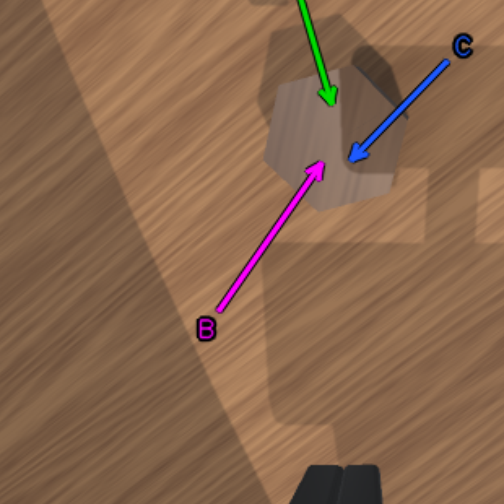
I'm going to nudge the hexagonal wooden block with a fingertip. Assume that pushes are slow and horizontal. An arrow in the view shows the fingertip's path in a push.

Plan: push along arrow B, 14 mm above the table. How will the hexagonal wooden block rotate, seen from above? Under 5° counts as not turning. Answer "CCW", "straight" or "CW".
straight
